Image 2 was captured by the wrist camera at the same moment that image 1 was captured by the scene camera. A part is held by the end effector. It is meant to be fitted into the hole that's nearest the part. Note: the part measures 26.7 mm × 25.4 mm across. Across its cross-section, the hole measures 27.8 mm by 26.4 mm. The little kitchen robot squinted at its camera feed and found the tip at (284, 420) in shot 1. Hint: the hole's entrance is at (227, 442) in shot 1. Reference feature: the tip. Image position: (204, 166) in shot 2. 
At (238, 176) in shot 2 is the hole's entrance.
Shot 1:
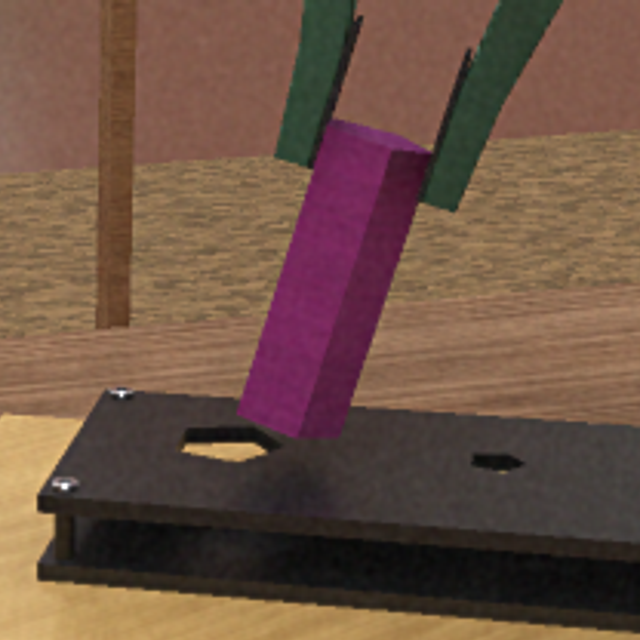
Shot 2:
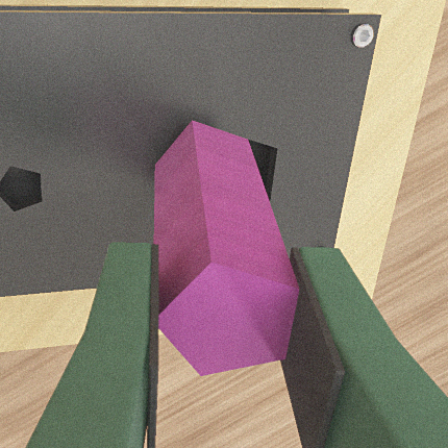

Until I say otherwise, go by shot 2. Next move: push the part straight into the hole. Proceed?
Not yet. Tilt the part's tail end 14° right and 5° up in the image, pivoting on its tip. Move the part 14.3 mm right and 7.8 mm down in the image. Then guide it straight in.

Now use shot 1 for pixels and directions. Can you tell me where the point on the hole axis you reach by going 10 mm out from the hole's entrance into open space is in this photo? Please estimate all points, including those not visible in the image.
(229, 403)

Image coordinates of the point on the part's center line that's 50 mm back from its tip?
(349, 218)

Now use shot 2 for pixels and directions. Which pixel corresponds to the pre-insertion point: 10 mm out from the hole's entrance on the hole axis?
(250, 188)

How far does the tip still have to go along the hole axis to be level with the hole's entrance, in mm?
9.2 mm

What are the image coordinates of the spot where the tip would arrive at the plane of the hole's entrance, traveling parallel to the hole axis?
(194, 155)

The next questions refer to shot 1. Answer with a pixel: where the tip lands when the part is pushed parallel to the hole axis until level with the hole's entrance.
(282, 456)

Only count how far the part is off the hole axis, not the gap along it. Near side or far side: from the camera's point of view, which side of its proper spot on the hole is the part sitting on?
Near side

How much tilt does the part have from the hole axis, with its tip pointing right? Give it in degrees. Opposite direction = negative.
-15

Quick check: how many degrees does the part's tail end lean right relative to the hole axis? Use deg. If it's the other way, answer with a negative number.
15
